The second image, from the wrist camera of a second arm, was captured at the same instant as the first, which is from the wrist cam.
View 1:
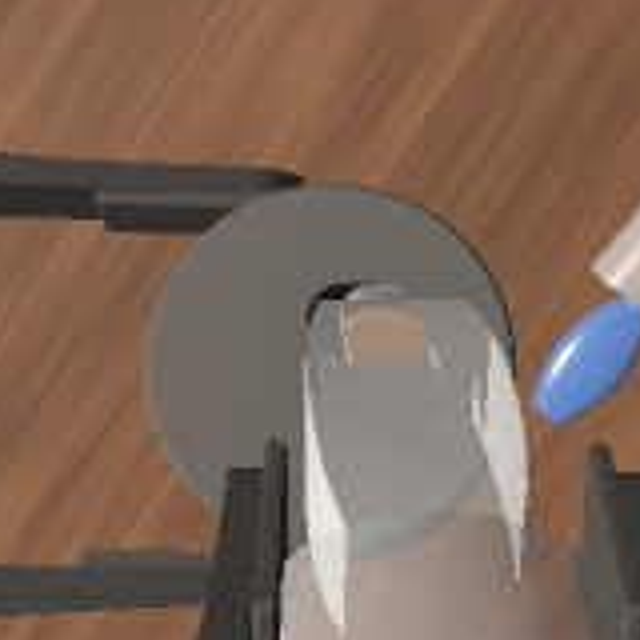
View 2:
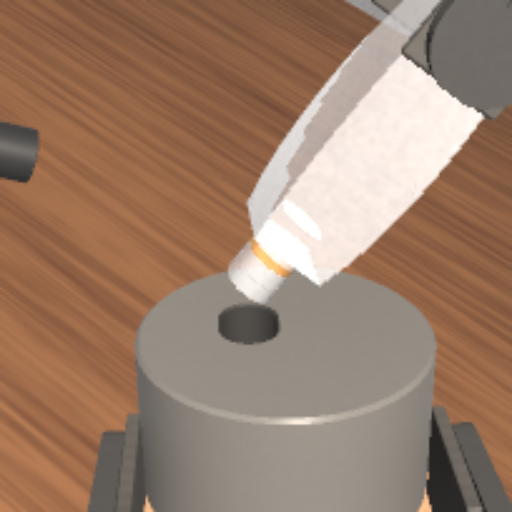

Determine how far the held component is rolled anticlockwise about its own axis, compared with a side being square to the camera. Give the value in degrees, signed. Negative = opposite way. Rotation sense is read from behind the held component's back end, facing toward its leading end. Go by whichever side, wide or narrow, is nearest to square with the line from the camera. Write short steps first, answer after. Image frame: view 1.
Across its leading end, its midline runs from x=341, y=310 to x=425, y=310
Square to the camera, that would run from x=341, y=317 to x=425, y=303
So it's rolled about 11° clockwise
Answer: -11
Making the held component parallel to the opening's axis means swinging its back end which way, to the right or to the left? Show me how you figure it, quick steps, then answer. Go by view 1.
Leading end at x=383, y=310
30 mm back along its center line: x=425, y=547
If it were straight, that would be at x=375, y=211
The difference has a component of 47.6 px to the right
At about 16.94 px/mm, that's 47.6 / 16.94 = 2.8 mm
Its back end leans asin(2.8 / 30) = 5° that way, so its leading end points to the left
Answer: Left
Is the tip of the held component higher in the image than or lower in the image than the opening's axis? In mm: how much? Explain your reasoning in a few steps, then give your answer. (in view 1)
Leading end at x=383, y=310, opening at x=357, y=319
Gap along the axis ≈ 3.0 mm
Pushed straight in, it lands at x=384, y=318
Its miss has a component of 1.5 px toward the top of the picture
Scale that way ≈ 12.99 px/mm
Offset = 1.5 / 12.99 = 0.1 mm
Answer: 0.1 mm higher
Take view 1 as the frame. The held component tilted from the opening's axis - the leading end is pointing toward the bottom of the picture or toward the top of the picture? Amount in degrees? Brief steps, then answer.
Leading end at x=383, y=310
30 mm back along its center line: x=425, y=547
If it were straight, that would be at x=375, y=211
The difference has a component of 317.9 px toward the bottom of the picture
At about 16.77 px/mm, that's 317.9 / 16.77 = 19.0 mm
Its back end leans asin(19.0 / 30) = 39° that way, so its leading end points toward the top of the picture
Answer: 39° up
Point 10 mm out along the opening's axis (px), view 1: x=353, y=293
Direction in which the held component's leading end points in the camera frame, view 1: [-0.06, -0.44, 0.90]
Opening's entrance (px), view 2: x=248, y=323
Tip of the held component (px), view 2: x=246, y=285
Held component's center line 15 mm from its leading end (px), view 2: x=346, y=166
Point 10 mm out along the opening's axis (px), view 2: x=247, y=229
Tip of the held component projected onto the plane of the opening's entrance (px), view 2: x=246, y=312
